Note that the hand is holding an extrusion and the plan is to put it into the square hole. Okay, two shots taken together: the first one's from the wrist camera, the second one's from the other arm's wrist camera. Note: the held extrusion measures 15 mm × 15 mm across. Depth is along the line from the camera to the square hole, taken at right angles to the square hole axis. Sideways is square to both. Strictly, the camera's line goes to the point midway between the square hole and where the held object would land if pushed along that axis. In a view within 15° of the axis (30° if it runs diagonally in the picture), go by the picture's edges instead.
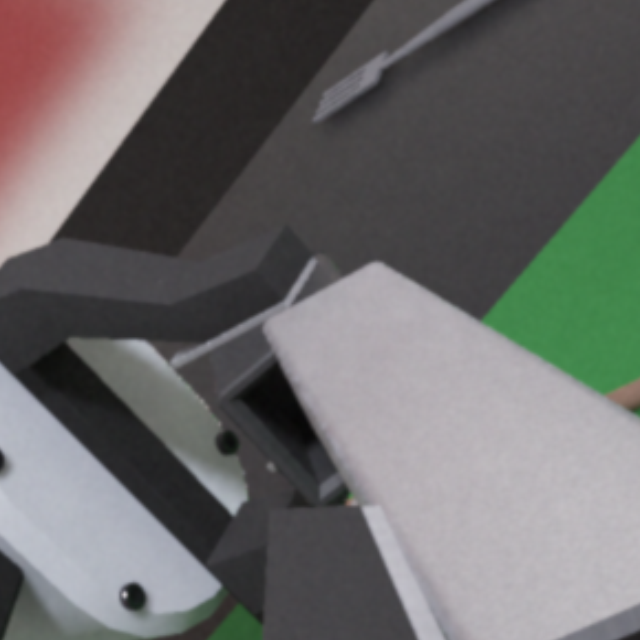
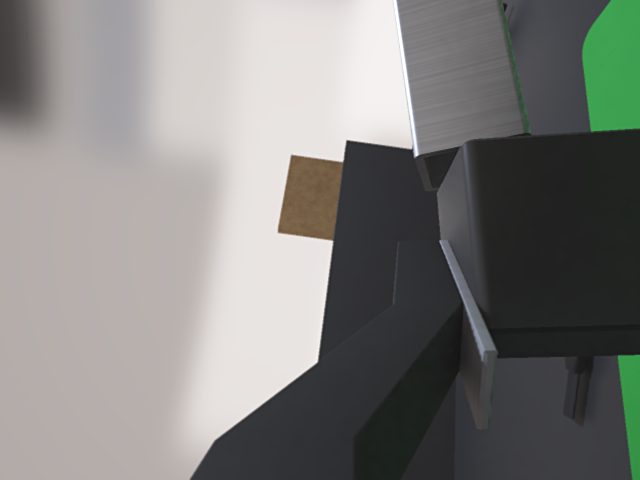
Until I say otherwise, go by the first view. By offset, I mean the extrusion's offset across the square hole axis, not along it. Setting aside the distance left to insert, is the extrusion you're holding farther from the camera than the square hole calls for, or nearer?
Nearer
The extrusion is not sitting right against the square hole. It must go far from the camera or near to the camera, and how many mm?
Far from the camera, by 6.6 mm.
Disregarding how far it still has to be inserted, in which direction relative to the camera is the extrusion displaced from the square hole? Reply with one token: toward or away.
toward
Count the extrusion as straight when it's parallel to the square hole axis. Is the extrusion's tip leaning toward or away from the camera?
It's leaning away from the camera.
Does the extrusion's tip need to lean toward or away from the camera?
It needs to lean toward the camera.
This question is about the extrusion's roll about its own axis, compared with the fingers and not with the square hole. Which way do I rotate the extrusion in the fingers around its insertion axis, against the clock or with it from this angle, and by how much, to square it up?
With the clock, 26°
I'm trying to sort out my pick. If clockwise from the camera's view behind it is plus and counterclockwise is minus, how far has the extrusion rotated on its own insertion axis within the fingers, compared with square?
-26°
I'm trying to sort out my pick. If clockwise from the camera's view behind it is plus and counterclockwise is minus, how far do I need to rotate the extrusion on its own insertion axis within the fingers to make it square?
26°
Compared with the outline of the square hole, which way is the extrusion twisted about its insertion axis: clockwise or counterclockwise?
It's twisted clockwise.
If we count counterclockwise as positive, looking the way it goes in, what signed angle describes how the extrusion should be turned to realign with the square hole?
13°
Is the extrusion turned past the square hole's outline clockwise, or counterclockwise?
clockwise
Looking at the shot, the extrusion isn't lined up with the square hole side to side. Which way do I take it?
Left
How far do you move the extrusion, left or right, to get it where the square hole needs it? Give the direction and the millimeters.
4.5 mm left
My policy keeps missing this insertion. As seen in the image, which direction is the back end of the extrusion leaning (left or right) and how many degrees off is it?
Right, 3 degrees
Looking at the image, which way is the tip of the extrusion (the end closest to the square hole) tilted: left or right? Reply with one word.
left
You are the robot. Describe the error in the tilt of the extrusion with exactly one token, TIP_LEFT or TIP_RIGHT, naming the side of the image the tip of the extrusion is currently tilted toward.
TIP_LEFT
